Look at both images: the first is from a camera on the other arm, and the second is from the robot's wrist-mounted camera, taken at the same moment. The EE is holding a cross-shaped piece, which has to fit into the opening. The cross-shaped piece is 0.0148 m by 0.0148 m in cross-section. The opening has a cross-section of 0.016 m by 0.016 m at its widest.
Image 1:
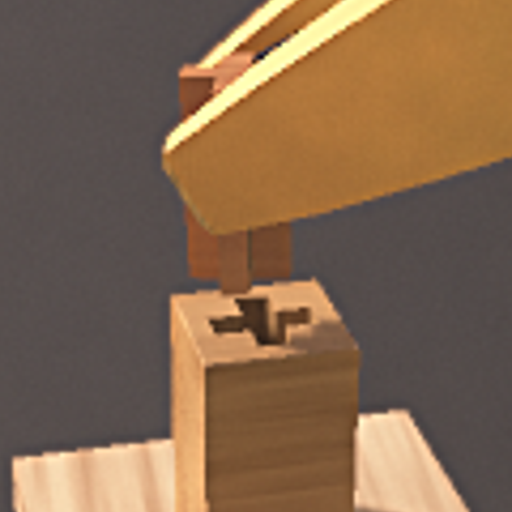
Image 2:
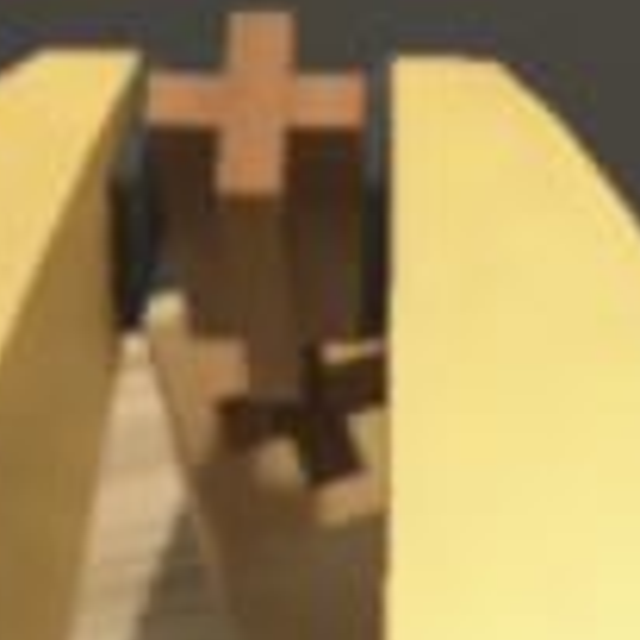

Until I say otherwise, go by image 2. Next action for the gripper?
Turn the cross-shaped piece 20.4 deg counterclockwise, as seen from its back end. Move the cross-shaped piece 2 mm right and 3 mm towards the camera. Then guide it straight in.
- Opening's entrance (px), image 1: (263, 320)
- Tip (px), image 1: (241, 272)
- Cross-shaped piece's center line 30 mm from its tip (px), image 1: (233, 80)
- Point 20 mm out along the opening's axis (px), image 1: (264, 198)
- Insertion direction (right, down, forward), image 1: [0.01, 0.84, 0.54]
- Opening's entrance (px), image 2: (309, 400)
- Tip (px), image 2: (280, 320)
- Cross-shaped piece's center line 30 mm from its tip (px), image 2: (255, 109)
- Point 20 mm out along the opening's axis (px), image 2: (300, 291)
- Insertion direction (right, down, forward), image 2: [-0.01, 0.52, 0.85]
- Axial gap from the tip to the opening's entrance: 9 mm
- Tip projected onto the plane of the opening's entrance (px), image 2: (284, 367)
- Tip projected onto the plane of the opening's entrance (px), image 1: (241, 326)
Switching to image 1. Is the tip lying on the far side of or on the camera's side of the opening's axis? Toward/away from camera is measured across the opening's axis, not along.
Camera's side
